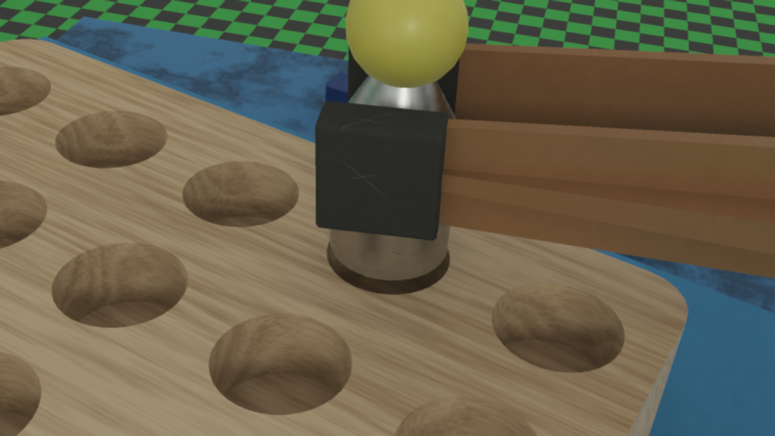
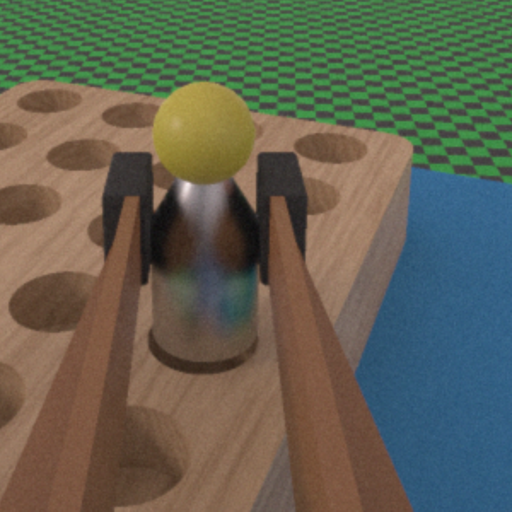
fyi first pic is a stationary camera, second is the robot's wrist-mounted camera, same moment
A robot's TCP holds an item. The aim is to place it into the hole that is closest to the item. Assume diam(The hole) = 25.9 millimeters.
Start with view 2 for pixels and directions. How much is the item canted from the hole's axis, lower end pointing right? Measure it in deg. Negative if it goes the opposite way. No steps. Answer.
0
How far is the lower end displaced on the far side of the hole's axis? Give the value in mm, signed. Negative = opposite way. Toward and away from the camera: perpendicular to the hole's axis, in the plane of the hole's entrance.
0.2
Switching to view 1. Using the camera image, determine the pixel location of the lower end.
(388, 244)
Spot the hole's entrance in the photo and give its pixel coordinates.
(388, 254)
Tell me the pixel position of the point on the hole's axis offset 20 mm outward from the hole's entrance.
(395, 174)
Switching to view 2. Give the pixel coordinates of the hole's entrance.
(202, 337)
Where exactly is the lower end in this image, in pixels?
(205, 329)
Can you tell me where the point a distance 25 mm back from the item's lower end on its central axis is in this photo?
(204, 234)
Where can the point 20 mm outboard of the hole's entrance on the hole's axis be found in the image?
(202, 262)
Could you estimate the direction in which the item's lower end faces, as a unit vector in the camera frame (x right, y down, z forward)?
[0.01, 0.95, 0.31]
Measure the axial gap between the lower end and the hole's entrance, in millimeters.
2.2
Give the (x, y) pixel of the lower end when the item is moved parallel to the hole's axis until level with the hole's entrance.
(205, 337)
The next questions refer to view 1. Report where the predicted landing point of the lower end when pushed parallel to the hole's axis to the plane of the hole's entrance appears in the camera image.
(387, 252)
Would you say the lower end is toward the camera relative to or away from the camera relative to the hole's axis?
Away
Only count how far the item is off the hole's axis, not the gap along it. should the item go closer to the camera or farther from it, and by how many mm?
closer to the camera, 0.6 mm
